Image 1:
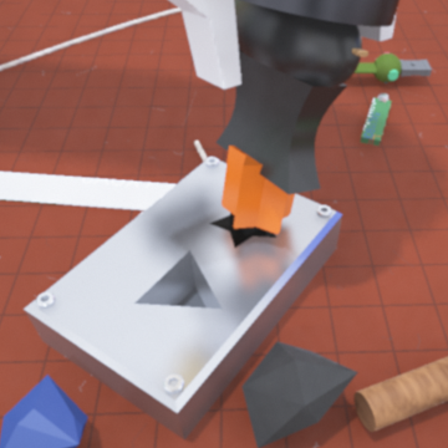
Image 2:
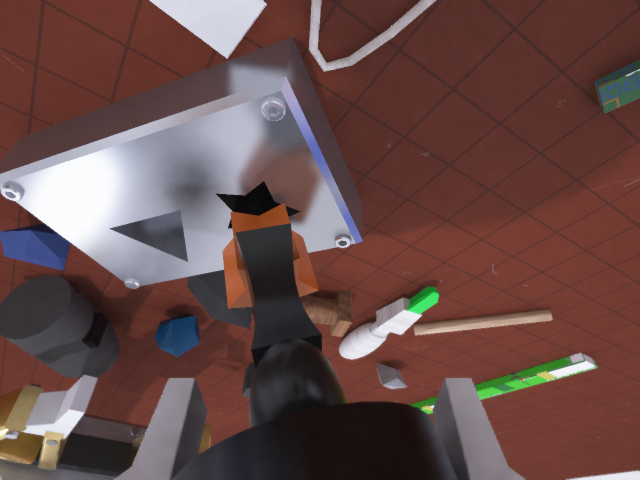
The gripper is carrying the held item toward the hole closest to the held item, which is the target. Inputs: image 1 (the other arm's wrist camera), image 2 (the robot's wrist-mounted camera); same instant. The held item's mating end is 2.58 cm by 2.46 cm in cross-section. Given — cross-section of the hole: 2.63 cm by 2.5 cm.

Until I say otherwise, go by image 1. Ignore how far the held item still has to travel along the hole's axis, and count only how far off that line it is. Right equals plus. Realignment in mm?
-3.6 mm
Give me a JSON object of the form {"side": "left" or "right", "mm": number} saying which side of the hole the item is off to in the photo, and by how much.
{"side": "right", "mm": 3.6}
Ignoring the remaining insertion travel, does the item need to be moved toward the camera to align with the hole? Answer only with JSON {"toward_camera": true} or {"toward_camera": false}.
{"toward_camera": false}
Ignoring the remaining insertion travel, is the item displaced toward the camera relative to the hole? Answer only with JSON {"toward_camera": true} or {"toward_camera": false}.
{"toward_camera": true}
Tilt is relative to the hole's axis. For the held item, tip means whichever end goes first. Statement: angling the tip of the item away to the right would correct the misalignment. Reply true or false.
true
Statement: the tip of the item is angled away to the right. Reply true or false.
false
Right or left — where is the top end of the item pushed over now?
It is pushed over to the right.
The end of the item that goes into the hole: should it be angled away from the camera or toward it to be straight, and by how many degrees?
Away from the camera, 14.1°
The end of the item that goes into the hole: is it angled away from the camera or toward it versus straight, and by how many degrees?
Toward the camera, 14.1°
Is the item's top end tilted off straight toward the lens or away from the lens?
Away from the lens, 14.1 degrees.
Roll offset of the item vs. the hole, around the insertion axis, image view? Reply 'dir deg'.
cw 20.7
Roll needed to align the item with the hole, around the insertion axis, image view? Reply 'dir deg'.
ccw 20.7
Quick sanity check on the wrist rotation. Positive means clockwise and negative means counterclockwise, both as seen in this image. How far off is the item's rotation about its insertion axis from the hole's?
20.7°
